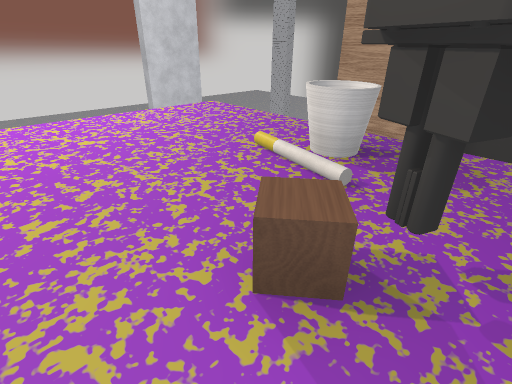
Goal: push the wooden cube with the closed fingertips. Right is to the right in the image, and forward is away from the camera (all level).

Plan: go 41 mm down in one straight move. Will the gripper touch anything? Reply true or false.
true
